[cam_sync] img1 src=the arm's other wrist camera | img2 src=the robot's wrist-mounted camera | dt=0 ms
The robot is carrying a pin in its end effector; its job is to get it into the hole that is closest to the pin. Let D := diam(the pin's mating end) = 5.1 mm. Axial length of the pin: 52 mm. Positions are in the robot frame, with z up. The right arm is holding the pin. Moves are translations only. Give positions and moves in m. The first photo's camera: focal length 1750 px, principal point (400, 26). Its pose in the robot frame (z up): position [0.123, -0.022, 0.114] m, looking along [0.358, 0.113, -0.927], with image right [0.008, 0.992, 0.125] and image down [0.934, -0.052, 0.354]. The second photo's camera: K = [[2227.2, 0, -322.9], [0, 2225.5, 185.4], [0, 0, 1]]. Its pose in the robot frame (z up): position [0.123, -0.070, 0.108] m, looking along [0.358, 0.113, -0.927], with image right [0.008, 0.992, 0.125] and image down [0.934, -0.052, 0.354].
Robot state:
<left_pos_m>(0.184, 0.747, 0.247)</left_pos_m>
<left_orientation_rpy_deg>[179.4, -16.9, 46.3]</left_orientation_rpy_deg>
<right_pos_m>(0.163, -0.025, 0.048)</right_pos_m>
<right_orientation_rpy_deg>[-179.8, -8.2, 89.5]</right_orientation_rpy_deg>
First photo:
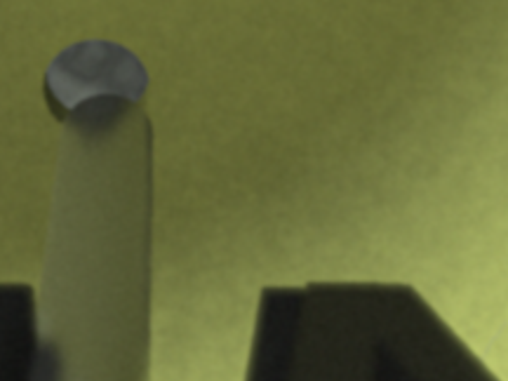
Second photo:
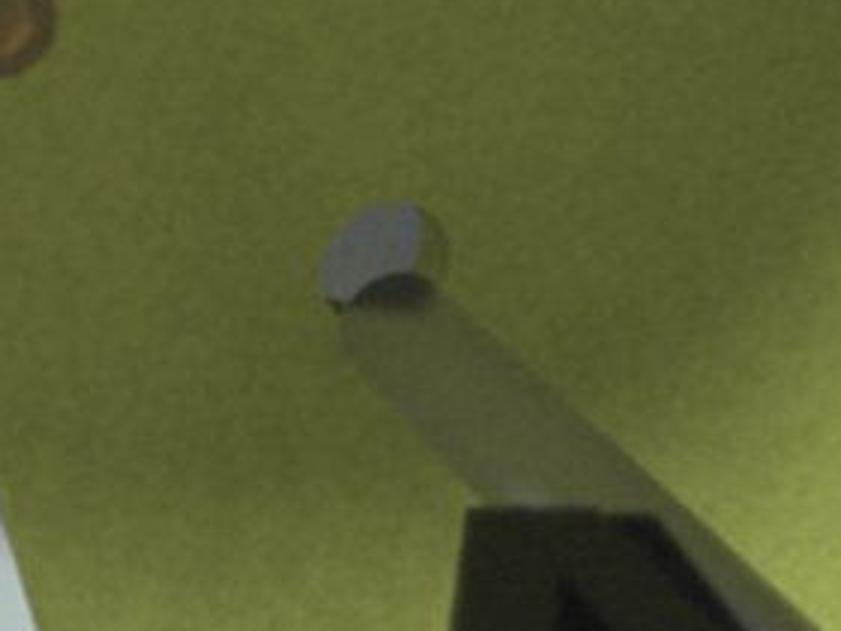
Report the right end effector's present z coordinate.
0.048 m
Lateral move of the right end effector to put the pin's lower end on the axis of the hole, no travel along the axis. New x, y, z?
(0.160, -0.025, 0.048)
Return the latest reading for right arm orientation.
[-179.8, -8.2, 89.5]
